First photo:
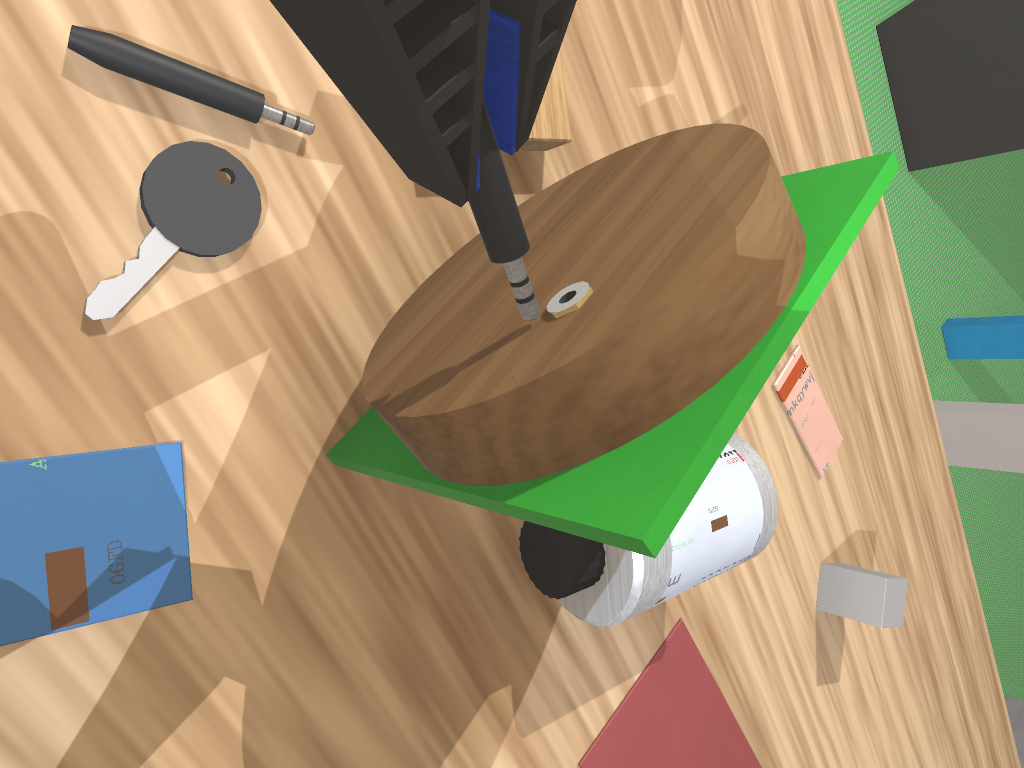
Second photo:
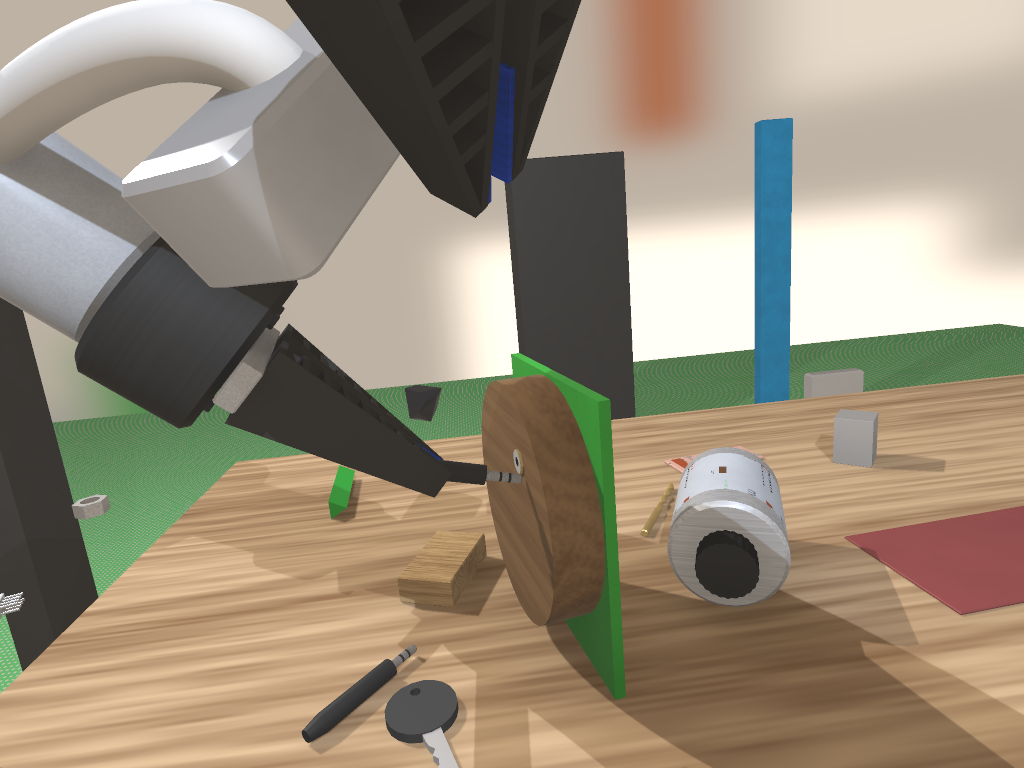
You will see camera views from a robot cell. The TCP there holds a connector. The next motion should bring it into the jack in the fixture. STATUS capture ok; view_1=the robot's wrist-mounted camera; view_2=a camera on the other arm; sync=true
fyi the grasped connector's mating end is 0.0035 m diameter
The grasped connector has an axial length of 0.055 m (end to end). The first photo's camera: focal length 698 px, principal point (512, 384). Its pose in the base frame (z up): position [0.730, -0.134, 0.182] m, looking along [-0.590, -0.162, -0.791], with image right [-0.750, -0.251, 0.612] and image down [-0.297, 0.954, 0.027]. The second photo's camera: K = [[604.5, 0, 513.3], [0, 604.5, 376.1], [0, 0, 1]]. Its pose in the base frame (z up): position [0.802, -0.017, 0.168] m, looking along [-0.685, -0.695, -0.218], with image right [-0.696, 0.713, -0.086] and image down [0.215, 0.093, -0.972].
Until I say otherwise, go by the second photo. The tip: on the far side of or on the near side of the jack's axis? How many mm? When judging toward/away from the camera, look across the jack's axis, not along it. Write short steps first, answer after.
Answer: The second photo: tip at (521, 478), jack at (517, 461)
The first photo: tip at (531, 316), jack at (567, 297)
Let g be the gap along the axis, d the offset away from the second photo's camera, and s the offset downward in the second photo
s ≈ 6.7 mm
In the second photo it looks -0.4 mm out along the axis: 0.97 g + 0.24 d = -0.4
In the first photo it looks -7.6 mm across the axis (right is positive): 0.51 d - 0.86 s = -7.6
Solving: g = 0.5 mm, d = -3.6 mm
So: Near side, 3.6 mm
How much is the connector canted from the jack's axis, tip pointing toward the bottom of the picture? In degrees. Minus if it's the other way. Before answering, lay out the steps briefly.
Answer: Tip at (521, 478)
20 mm back along its center line: (468, 473)
If it were straight, that would be at (469, 489)
The difference has a component of 15.7 px toward the top of the picture
At about 2.77 px/mm, that's 15.7 / 2.77 = 5.7 mm
Its back end leans asin(5.7 / 20) = 17° that way, so its tip points toward the bottom of the picture
So: 17
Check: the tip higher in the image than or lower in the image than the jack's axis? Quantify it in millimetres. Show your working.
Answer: Tip at (521, 478), jack at (517, 461)
Gap along the axis ≈ 0.5 mm
Pushed straight in, it lands at (522, 478)
Its miss has a component of 17.8 px toward the bottom of the picture
Scale that way ≈ 2.68 px/mm
Offset = 17.8 / 2.68 = 6.6 mm
So: Lower, 6.6 mm
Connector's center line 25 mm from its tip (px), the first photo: (489, 194)
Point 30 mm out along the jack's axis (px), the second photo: (439, 476)
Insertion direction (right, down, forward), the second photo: [0.96, -0.14, 0.26]
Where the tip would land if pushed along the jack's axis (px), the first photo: (533, 318)
